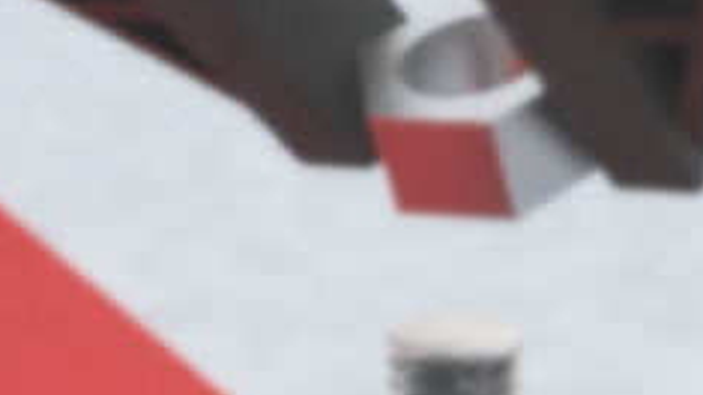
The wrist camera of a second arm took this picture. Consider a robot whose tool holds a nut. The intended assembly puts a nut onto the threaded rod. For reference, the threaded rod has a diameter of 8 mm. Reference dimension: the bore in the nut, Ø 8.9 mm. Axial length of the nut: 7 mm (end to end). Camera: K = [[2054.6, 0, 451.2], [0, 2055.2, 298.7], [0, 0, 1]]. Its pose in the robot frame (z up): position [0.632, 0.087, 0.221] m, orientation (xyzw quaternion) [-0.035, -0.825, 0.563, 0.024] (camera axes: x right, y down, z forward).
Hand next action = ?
Swing the nut's back end 13 deg right and 20 deg away from the camera, pivoting on its leading end. Shift the nut 2.5 mm left and 4.2 mm towards the camera. Then slide it straight on.

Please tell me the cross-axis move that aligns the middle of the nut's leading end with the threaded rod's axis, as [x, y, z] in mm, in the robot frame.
[2.9, 4.0, 0.3]

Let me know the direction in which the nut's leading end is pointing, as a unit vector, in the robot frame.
[-0.25, -0.24, -0.94]

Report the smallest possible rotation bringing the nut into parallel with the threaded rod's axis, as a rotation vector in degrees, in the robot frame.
[18, -15, -1]

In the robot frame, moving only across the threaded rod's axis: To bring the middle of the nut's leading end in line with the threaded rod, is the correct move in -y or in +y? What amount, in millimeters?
4.0 mm +y
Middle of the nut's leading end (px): [501, 155]
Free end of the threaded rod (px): [455, 332]
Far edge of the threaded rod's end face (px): [456, 311]
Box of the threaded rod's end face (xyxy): [387, 311, 523, 353]
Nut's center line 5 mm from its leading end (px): [481, 81]
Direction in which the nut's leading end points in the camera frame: [0.23, 0.78, 0.58]
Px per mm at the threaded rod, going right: 17.7
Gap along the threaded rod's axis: 9.3 mm
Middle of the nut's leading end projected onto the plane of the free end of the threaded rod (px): [499, 309]
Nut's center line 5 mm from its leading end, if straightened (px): [501, 68]
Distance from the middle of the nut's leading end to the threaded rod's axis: 4.9 mm
